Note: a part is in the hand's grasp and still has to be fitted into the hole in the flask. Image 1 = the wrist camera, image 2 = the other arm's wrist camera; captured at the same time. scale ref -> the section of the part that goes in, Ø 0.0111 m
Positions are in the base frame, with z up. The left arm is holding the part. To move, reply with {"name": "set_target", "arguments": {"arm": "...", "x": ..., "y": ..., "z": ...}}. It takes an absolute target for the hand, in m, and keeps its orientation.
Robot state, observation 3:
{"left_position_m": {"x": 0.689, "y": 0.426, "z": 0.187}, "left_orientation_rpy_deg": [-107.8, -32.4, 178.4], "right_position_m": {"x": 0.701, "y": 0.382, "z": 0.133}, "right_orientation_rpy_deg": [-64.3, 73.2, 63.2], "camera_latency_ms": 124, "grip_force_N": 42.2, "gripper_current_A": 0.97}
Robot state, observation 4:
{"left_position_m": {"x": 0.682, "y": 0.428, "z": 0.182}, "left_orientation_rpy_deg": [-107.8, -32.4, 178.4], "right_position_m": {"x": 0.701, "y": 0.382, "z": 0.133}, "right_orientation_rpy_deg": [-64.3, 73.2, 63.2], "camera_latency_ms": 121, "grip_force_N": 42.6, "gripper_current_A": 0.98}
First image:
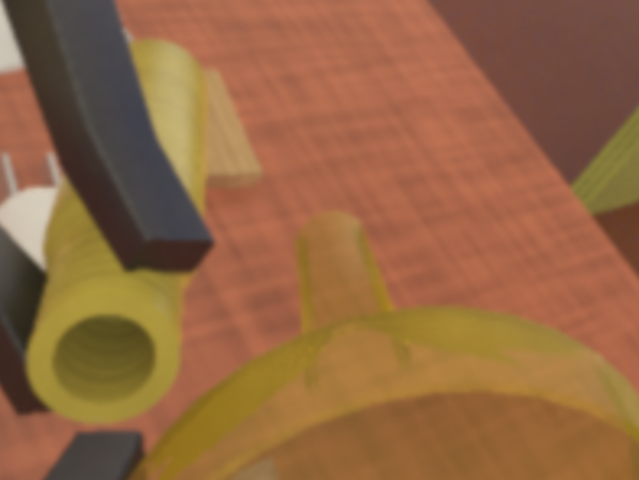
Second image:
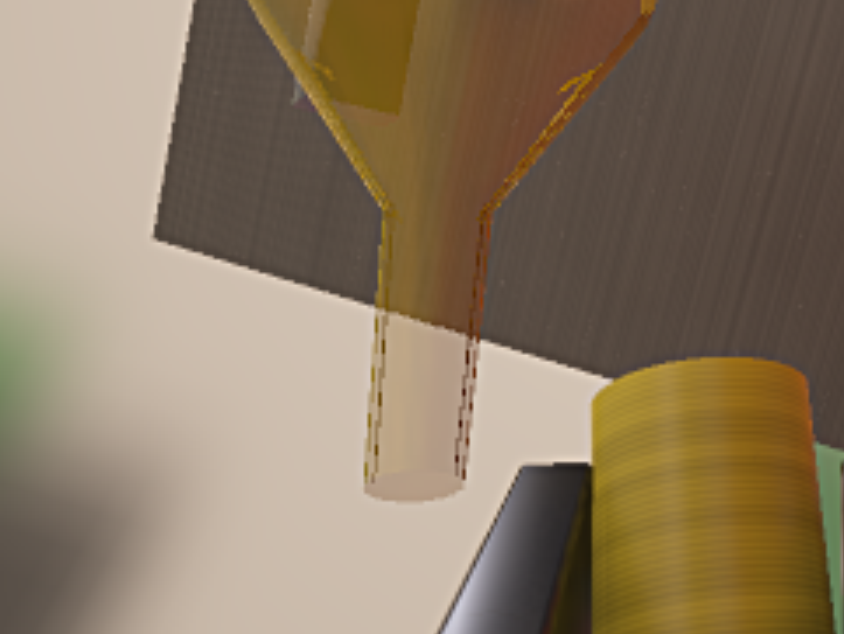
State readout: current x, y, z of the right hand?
{"x": 0.701, "y": 0.382, "z": 0.133}
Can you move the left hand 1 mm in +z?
{"name": "set_target", "arguments": {"arm": "left", "x": 0.682, "y": 0.428, "z": 0.183}}
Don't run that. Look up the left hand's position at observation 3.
{"x": 0.689, "y": 0.426, "z": 0.187}
